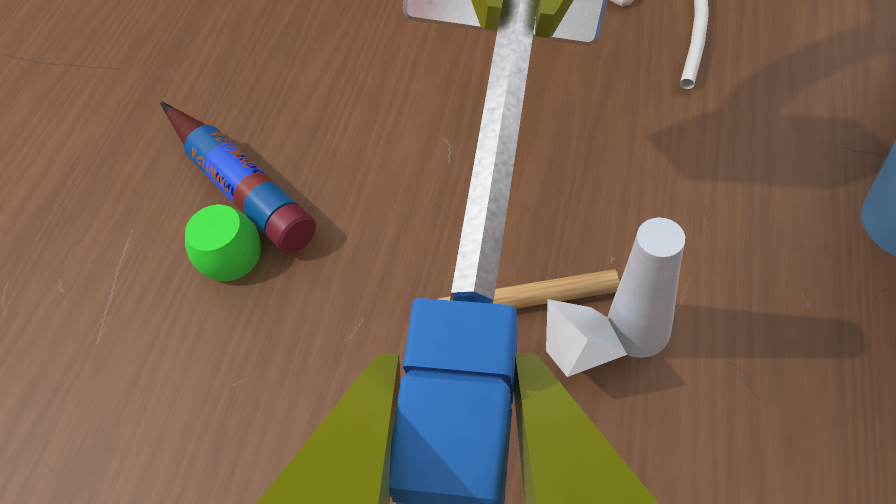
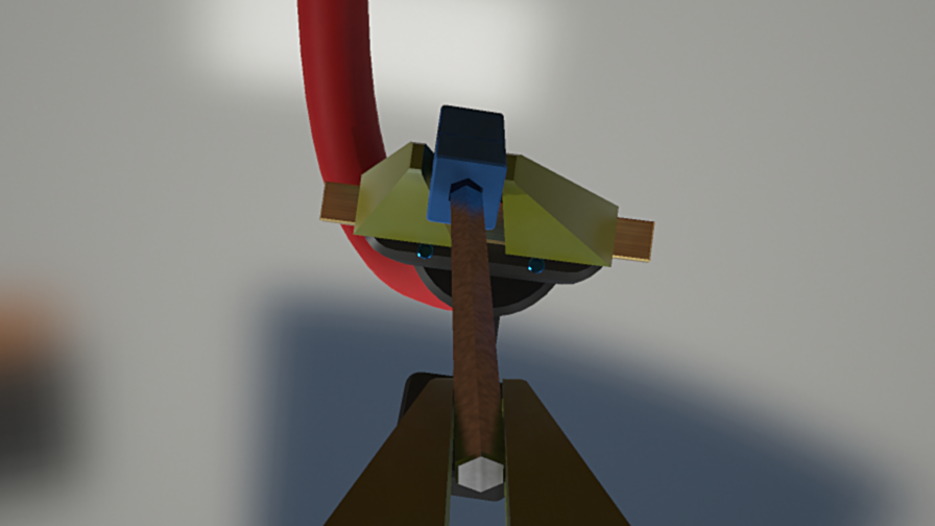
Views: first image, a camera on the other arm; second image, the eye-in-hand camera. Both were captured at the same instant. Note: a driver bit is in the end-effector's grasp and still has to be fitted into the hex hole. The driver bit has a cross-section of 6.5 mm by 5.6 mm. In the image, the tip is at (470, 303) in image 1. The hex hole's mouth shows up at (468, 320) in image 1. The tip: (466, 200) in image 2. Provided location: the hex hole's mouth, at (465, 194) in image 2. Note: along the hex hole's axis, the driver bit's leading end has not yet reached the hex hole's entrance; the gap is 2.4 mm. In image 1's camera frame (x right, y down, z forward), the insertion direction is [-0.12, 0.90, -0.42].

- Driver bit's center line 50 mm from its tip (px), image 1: (516, 21)
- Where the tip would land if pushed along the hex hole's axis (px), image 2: (466, 194)

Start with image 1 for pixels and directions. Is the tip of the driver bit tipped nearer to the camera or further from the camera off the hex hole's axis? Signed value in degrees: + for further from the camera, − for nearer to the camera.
-1

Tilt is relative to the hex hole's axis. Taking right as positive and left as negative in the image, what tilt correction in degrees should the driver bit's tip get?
2°

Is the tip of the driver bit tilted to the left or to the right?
The tip is tilted to the left.
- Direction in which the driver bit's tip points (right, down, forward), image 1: [-0.16, 0.88, -0.45]

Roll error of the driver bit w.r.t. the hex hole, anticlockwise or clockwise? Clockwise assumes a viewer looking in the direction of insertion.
Anticlockwise

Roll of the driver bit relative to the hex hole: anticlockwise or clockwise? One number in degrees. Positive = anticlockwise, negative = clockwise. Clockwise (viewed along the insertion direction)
9
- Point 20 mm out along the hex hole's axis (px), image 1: (483, 187)
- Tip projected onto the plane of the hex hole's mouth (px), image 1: (468, 320)
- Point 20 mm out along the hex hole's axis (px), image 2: (463, 256)
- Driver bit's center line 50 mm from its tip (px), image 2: (476, 393)

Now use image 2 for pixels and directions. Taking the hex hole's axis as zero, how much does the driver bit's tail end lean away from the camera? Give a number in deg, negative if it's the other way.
-1
